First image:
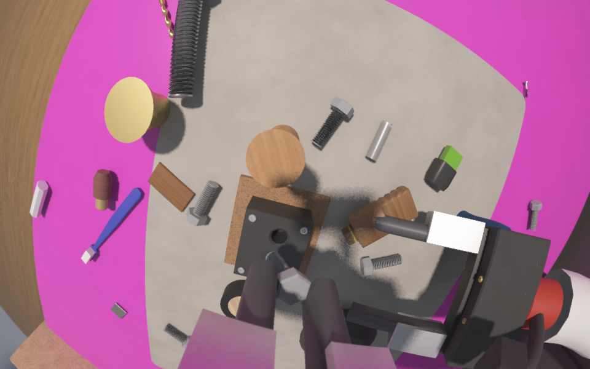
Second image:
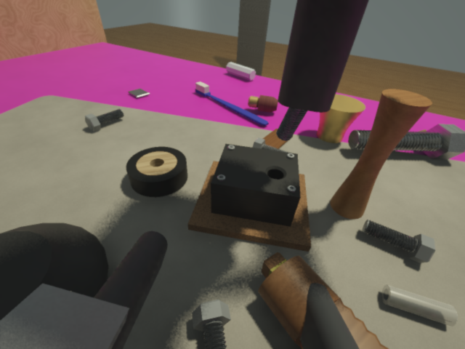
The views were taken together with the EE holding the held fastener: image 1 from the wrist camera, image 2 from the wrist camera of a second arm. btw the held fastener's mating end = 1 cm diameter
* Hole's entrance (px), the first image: [279, 237]
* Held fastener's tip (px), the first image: [273, 258]
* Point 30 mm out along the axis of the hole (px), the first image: [276, 261]
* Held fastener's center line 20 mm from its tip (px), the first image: [283, 274]
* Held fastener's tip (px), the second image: [283, 135]
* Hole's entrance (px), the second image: [275, 172]
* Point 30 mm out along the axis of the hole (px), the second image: [284, 133]
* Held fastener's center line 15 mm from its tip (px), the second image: [293, 117]
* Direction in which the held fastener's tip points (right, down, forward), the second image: [-0.18, 0.52, 0.84]
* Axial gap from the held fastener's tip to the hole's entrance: 2.8 cm
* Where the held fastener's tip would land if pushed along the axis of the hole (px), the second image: [275, 170]
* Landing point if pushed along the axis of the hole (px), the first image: [276, 237]
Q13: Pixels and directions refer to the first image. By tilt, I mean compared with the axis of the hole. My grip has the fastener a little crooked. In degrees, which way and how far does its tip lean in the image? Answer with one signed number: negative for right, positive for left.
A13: 17°
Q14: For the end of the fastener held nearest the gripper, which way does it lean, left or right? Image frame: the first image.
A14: right
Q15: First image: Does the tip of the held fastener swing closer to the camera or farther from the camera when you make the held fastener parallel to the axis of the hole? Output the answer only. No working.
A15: Closer
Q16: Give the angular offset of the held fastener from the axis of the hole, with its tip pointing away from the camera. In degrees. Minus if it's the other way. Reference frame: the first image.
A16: 9
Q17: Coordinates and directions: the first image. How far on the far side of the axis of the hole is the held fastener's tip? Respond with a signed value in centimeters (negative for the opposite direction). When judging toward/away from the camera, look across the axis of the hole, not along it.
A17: 0.0
